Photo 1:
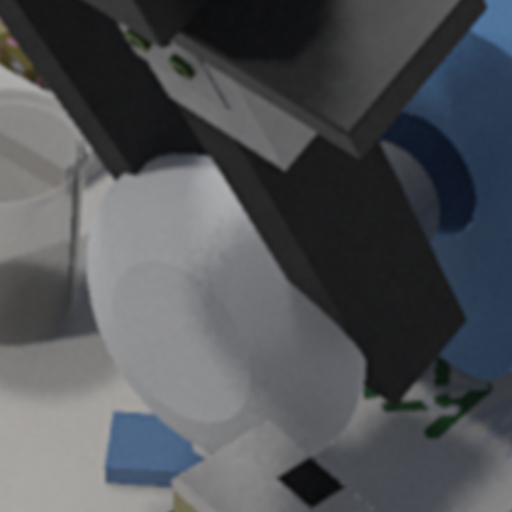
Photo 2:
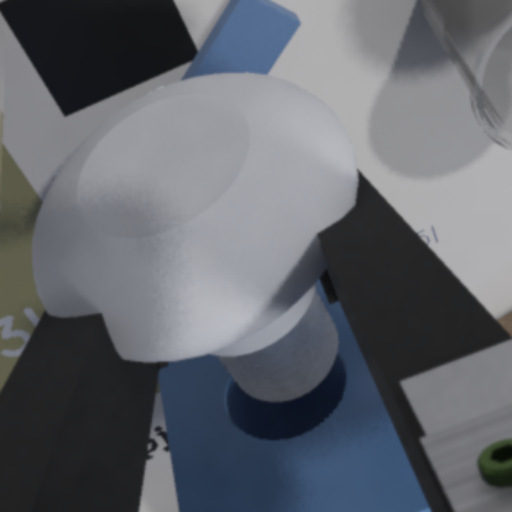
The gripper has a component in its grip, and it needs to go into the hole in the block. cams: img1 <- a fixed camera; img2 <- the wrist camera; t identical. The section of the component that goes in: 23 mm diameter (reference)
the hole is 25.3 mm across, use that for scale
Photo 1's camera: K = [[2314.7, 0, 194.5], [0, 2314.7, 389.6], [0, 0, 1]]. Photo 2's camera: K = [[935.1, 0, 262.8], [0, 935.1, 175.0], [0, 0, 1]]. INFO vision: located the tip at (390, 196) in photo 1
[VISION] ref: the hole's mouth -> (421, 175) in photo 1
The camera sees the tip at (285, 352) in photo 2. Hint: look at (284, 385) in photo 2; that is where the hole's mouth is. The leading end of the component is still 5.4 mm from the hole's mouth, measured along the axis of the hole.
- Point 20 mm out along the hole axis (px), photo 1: (347, 227)
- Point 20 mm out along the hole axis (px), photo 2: (255, 321)

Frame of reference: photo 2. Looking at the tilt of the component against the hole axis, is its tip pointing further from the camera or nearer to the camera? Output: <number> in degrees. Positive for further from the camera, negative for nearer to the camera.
7
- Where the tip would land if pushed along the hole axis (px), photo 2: (292, 369)
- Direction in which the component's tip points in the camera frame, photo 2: [0.35, 0.64, 0.69]

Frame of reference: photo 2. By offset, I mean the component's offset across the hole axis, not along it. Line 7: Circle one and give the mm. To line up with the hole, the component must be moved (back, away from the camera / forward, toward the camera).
Forward, toward the camera, 3.1 mm

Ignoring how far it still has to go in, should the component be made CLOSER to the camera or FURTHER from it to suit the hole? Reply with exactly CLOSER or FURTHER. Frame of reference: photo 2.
CLOSER
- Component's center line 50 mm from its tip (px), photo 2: (186, 199)
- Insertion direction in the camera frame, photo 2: [0.29, 0.75, 0.59]
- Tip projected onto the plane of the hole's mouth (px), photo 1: (409, 182)
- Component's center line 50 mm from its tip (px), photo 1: (216, 317)
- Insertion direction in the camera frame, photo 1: [0.71, -0.51, 0.49]
